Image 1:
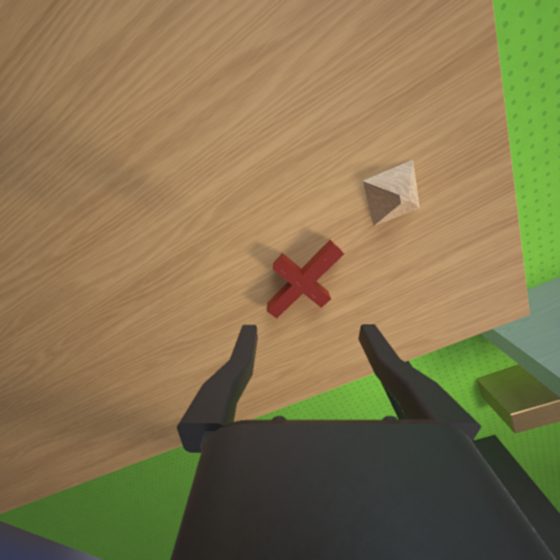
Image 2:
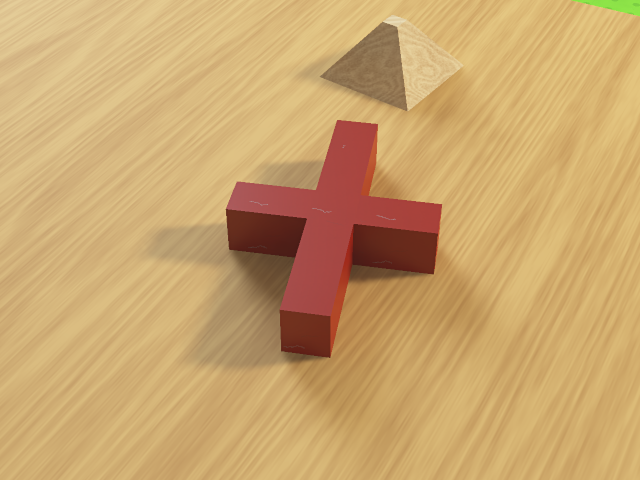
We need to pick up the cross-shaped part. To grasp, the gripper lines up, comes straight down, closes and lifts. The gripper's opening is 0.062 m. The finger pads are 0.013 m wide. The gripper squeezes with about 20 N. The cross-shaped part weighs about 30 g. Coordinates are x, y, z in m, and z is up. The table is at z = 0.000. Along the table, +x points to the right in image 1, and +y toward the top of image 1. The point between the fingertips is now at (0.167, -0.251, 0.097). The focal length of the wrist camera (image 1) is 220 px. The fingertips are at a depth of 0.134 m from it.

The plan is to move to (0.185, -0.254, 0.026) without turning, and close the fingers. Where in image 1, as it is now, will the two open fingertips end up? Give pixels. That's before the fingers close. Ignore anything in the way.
(285, 284) and (353, 284)

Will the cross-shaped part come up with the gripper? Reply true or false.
false

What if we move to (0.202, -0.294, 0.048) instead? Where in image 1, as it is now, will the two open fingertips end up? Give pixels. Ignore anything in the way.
(304, 335) and (374, 335)

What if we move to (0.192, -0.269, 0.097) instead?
(297, 355) and (393, 355)

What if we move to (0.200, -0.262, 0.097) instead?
(311, 347) and (409, 347)

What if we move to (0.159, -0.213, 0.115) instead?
(232, 292) and (366, 291)

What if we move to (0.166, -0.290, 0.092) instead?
(260, 371) and (347, 371)

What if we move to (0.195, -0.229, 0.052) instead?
(299, 270) and (381, 270)

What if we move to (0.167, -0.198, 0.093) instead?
(253, 248) and (372, 247)

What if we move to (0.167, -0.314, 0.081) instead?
(263, 382) and (340, 382)
